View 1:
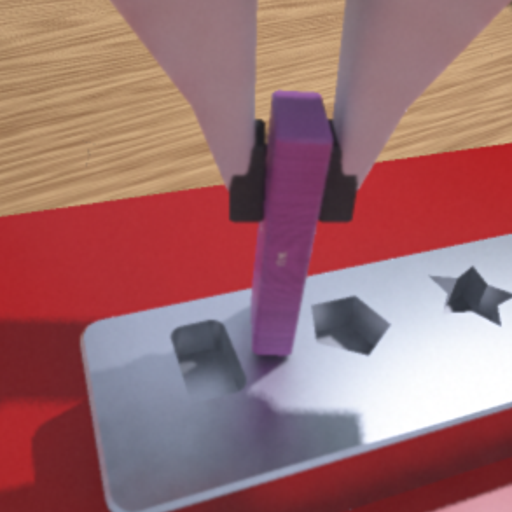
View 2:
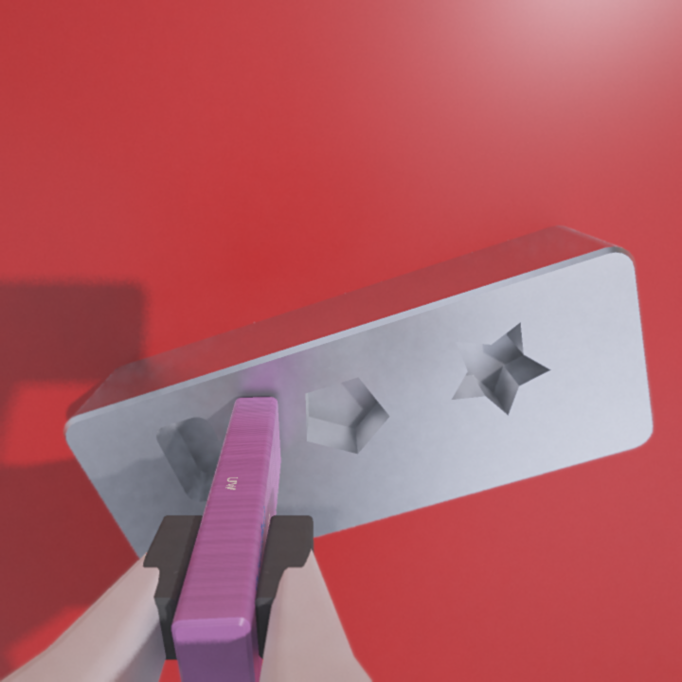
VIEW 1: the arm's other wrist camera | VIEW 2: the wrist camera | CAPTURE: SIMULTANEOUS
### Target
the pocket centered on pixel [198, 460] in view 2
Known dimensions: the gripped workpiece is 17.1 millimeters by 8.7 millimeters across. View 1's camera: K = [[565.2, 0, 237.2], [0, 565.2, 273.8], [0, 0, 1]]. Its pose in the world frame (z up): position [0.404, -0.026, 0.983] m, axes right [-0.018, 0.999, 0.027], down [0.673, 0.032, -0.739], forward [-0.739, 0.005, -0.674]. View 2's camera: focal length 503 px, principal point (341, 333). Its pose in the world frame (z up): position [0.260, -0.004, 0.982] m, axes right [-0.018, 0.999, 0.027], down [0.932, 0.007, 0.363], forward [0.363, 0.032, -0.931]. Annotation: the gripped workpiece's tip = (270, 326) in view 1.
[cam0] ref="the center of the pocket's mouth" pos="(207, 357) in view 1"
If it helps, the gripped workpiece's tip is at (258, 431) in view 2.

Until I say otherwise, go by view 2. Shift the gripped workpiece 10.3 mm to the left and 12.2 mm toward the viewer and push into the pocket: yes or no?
No. That move goes the wrong way. Twist the gripped workpiece 18.3 degrees anticlockwise, as seen from its tail end. Move the gripped workpiece 10.3 mm to the left and 12.2 mm away from the viewer. Then guide it straight in.
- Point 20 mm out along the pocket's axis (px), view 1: (206, 290)
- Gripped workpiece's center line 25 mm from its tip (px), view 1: (282, 240)
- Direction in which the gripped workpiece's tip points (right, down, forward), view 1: [-0.06, 0.73, 0.68]
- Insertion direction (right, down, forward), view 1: [-0.03, 0.74, 0.67]
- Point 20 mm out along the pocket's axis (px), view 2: (172, 526)
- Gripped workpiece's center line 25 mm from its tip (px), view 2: (244, 514)
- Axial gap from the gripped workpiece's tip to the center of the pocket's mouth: 1.3 mm
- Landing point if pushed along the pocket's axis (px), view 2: (259, 428)
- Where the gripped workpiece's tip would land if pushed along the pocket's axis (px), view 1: (270, 330)
